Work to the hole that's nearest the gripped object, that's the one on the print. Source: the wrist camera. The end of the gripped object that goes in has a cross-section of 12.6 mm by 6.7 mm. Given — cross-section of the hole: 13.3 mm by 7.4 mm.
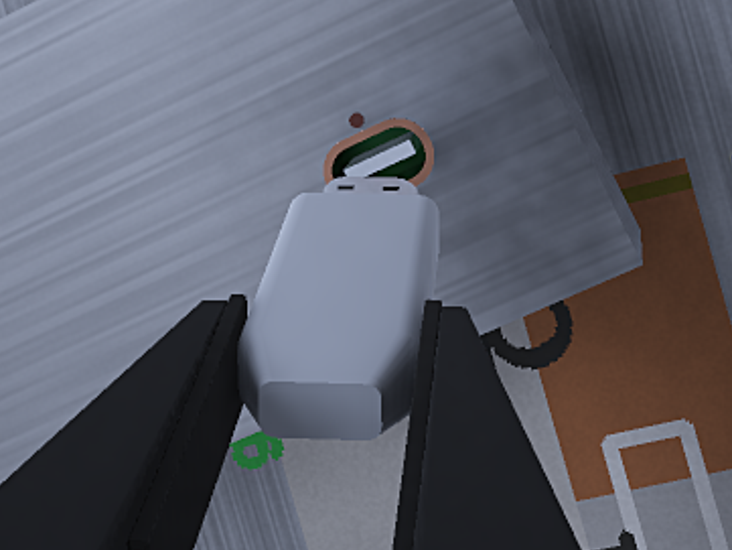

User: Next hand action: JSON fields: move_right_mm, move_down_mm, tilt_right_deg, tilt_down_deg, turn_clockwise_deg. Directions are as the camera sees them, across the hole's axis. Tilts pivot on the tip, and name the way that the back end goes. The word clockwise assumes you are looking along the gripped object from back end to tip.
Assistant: {"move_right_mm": -1.0, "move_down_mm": -1.9, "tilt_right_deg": -5, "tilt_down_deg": -9, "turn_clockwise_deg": -27}
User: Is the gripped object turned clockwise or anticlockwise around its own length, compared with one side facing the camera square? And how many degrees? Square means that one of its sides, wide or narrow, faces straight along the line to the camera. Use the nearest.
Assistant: Anticlockwise, 13 degrees
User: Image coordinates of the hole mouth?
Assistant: (378, 163)
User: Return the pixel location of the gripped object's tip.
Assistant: (371, 201)
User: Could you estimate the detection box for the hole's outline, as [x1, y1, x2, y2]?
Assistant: [332, 127, 425, 199]
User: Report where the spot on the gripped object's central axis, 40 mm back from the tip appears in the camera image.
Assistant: (324, 393)
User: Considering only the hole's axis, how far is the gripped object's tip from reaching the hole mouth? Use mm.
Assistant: 10.0 mm
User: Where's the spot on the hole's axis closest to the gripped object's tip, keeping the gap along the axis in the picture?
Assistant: (363, 185)
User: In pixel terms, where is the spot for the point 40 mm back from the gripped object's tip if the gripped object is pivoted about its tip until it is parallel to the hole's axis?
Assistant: (289, 332)
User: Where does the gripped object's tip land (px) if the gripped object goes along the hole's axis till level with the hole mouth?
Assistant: (385, 178)
